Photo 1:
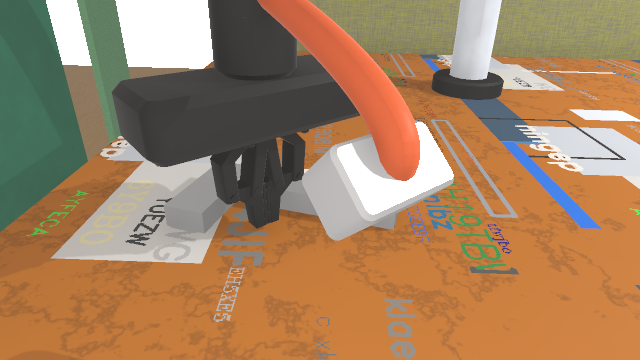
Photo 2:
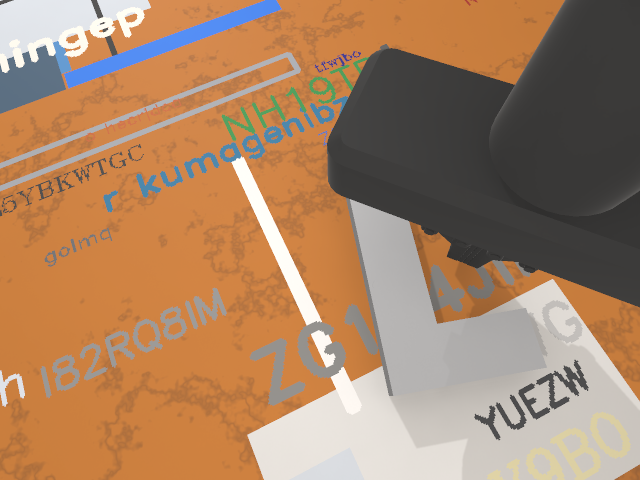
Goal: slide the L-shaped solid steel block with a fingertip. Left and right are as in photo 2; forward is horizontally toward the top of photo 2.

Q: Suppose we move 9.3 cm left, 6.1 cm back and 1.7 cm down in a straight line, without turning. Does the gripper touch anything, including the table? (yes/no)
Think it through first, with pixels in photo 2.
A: Path of the gripper's tip: (464, 254) to (281, 383)
Height above the table: 0.6 cm to -1.0 cm
After 1.0 cm, a finger hits the L-shaped solid steel block at (418, 257).
Answer: yes
